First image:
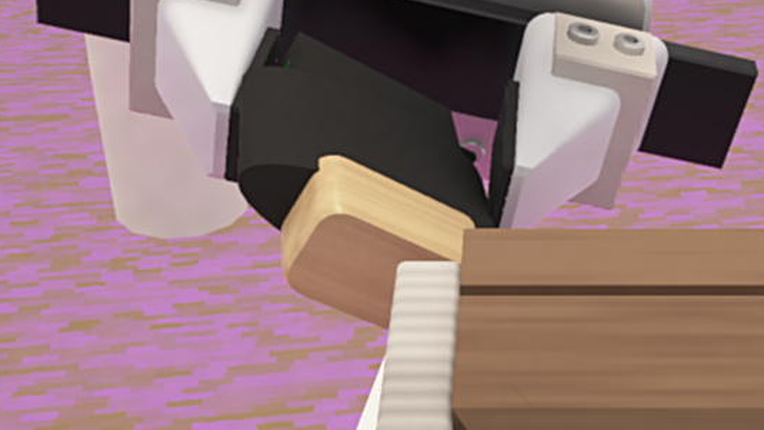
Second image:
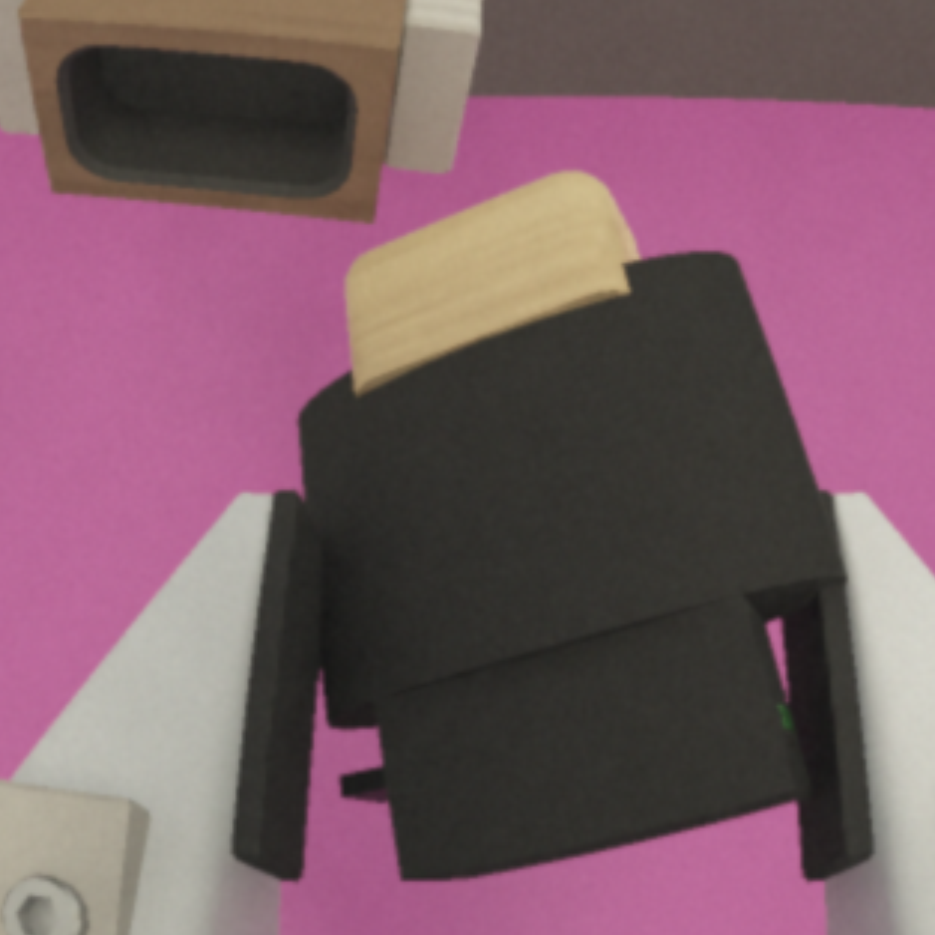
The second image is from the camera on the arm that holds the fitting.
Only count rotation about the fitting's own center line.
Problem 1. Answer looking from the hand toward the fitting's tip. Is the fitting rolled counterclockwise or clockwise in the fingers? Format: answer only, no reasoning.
Counterclockwise
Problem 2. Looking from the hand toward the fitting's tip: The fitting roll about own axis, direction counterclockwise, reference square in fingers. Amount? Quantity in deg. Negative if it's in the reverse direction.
21
